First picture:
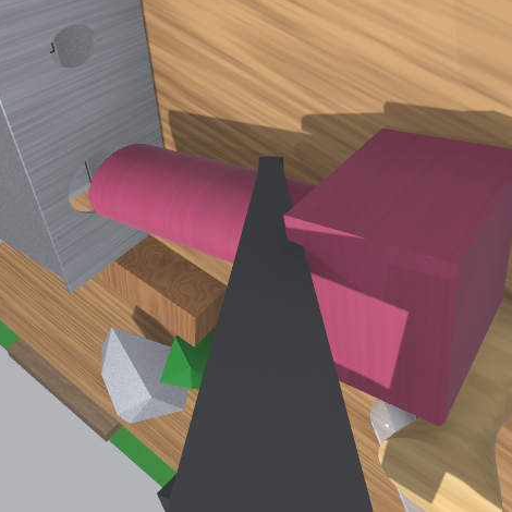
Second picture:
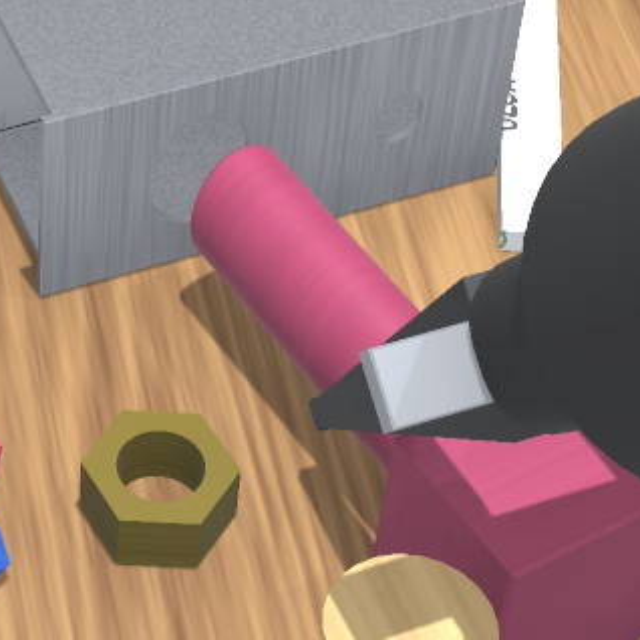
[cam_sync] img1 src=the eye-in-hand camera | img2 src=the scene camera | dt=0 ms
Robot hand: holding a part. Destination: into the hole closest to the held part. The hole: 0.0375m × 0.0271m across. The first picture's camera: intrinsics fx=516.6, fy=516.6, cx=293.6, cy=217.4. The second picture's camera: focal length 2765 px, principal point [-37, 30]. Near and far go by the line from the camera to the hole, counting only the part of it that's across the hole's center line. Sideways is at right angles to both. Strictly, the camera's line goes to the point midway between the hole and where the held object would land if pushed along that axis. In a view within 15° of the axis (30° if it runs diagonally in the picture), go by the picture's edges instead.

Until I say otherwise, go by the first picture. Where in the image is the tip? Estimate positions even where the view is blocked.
[127, 179]

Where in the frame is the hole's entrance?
[107, 178]

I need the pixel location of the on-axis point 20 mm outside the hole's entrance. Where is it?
[143, 195]

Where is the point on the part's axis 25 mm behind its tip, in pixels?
[172, 193]

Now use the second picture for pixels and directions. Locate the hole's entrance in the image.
[199, 169]

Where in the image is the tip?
[233, 198]

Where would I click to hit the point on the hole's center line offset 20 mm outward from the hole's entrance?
[231, 224]

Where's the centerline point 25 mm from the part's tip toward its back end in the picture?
[291, 264]

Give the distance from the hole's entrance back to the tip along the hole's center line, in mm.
11.9

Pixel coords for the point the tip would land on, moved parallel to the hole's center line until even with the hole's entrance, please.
[214, 166]

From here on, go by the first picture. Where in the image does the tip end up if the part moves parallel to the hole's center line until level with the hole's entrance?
[106, 169]

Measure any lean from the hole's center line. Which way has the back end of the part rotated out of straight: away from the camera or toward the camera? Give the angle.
Toward the camera, 8°

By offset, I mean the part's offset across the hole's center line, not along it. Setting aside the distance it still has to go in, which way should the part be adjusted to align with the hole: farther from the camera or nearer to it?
Farther

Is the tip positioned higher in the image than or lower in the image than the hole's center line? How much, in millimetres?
2.9 mm higher

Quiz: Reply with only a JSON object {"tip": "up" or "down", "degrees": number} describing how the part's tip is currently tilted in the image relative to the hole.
{"tip": "down", "degrees": 6}

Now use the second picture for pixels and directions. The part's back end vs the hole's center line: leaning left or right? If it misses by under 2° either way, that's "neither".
Right
